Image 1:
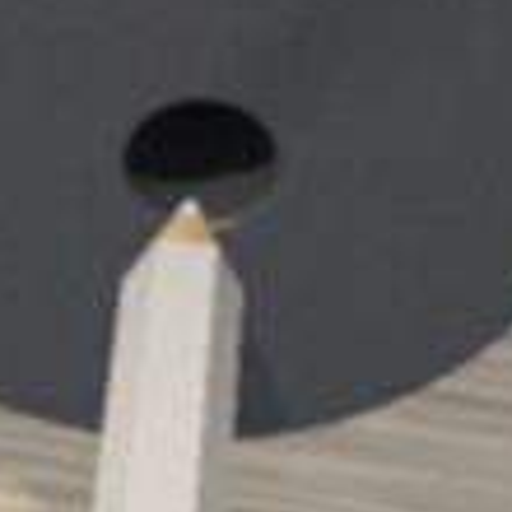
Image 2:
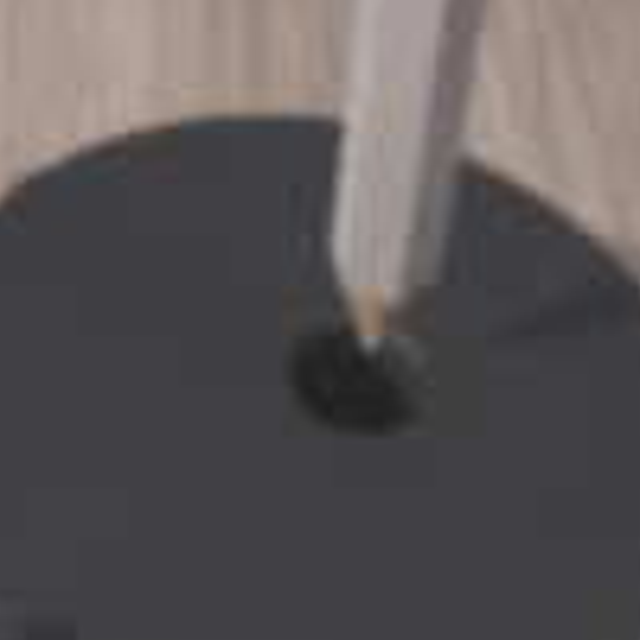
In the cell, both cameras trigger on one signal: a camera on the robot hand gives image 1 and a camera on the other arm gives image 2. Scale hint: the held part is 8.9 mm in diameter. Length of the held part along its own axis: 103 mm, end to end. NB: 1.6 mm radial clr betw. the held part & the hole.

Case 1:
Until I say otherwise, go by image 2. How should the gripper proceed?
Swing the held part's back end 4 deg right and 4 deg to the far side, pivoting on its leading end. Then guide it straight in.
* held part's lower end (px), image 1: (190, 206)
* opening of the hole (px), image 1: (201, 165)
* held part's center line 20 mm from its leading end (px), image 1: (176, 351)
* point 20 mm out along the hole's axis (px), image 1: (197, 323)
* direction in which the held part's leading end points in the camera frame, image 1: [0.03, -0.59, 0.81]
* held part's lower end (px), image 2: (372, 344)
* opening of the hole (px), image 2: (359, 377)
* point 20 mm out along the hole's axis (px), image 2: (398, 222)
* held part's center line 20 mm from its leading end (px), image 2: (394, 192)
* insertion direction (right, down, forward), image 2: [-0.09, 0.61, 0.79]
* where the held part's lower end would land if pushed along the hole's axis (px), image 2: (362, 383)
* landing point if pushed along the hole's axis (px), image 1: (192, 166)
